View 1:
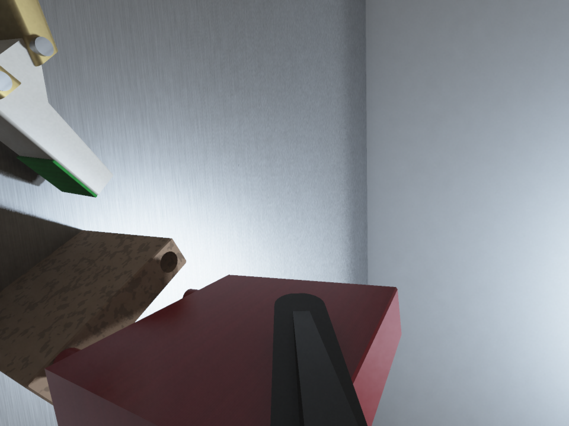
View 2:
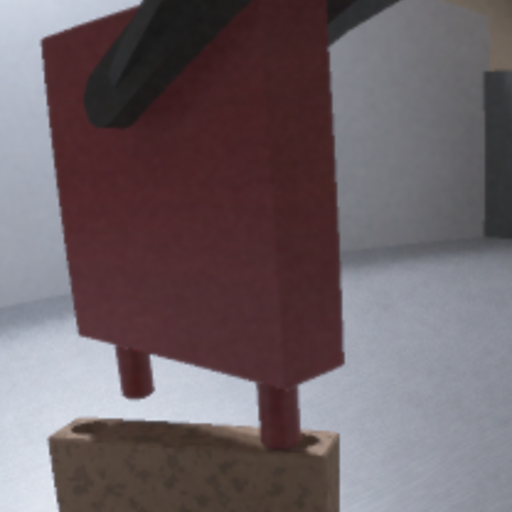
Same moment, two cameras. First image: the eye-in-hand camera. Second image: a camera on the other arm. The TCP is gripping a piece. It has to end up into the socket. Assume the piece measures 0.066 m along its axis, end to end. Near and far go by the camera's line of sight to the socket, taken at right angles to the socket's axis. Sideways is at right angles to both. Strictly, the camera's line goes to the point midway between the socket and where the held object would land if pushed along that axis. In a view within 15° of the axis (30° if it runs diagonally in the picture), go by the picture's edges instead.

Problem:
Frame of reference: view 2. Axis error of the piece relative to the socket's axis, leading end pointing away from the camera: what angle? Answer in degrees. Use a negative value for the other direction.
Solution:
4

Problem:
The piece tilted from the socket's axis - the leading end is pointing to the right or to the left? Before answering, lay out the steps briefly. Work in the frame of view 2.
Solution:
Leading end at [202, 416]
50 mm back along its center line: [171, 110]
If it were straight, that would be at [185, 110]
The difference has a component of 14.1 px to the left
At about 6.61 px/mm, that's 14.1 / 6.61 = 2.1 mm
Its rear end leans asin(2.1 / 50) = 2° that way, so its leading end points to the right
Final answer: Right

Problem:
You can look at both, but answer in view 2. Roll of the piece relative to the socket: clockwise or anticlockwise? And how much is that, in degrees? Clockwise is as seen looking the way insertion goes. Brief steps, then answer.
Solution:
Across its leading end, its midline runs from [189, 422] to [215, 410]
Matched to the socket, that would run from [196, 423] to [208, 409]
So it's rolled about 28° clockwise
Final answer: Clockwise, 28°

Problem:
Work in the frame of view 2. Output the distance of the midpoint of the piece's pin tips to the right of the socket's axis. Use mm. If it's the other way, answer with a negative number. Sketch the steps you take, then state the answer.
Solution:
Leading end at [202, 416], socket at [188, 433]
Gap along the axis ≈ 1.0 mm
Pushed straight in, it lands at [203, 422]
Its miss has a component of 15.9 px to the right
Scale that way ≈ 6.09 px/mm
Offset = 15.9 / 6.09 = 2.6 mm
Final answer: 2.6

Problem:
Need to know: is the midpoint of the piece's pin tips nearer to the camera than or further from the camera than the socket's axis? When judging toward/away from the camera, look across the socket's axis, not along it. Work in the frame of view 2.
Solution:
Further
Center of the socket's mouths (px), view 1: [125, 309]
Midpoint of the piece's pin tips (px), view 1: [138, 323]
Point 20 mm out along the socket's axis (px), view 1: [176, 324]
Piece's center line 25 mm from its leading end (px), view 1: [201, 338]
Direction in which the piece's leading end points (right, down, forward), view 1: [-0.85, 0.05, 0.52]
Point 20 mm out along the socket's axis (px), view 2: [179, 310]
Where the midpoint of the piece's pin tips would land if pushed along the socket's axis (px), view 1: [136, 323]

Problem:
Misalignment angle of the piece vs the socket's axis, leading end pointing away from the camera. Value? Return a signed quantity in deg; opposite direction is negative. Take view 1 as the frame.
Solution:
4
